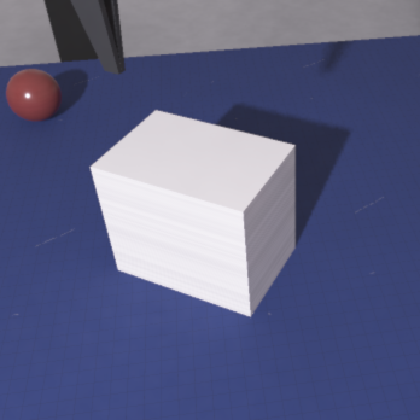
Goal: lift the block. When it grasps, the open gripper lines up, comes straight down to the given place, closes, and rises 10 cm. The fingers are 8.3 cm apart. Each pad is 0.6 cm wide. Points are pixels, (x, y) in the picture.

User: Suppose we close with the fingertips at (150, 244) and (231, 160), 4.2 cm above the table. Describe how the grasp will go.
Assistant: It's held firmly, and lifts cleanly.
